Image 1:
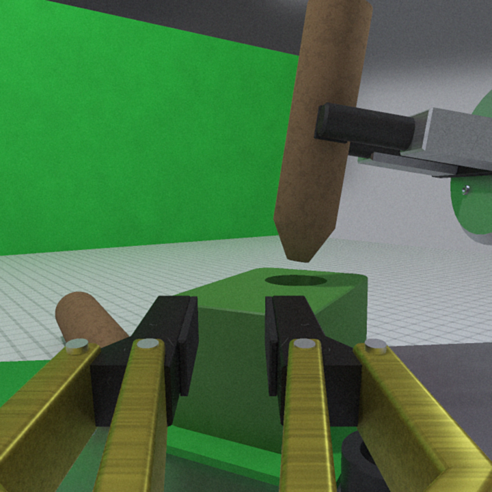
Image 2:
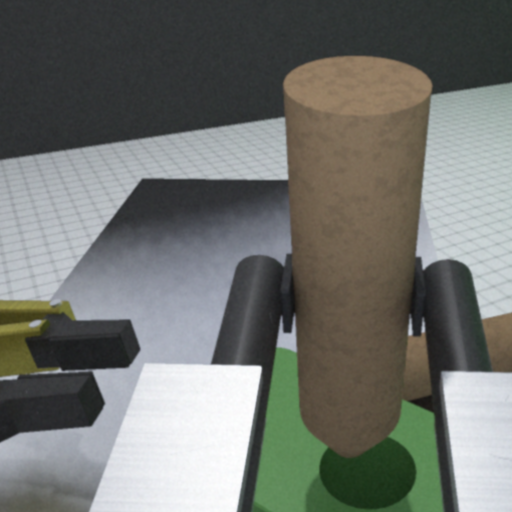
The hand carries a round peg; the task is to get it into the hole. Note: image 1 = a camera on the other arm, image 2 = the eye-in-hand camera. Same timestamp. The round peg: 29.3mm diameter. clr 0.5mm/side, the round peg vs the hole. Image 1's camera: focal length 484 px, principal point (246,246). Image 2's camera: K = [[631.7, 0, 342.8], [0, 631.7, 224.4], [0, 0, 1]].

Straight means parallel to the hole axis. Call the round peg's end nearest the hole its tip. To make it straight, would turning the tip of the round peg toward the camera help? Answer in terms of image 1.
No

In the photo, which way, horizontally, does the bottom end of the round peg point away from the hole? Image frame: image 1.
Left

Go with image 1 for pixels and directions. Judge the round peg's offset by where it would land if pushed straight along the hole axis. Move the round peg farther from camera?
Yes

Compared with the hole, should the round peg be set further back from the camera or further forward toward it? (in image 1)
Further back

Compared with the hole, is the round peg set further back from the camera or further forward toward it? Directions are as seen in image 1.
Further forward

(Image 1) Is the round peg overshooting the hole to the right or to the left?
right

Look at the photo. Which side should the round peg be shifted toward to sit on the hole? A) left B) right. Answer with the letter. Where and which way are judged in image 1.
A

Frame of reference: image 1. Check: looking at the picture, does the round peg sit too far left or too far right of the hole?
Too far right
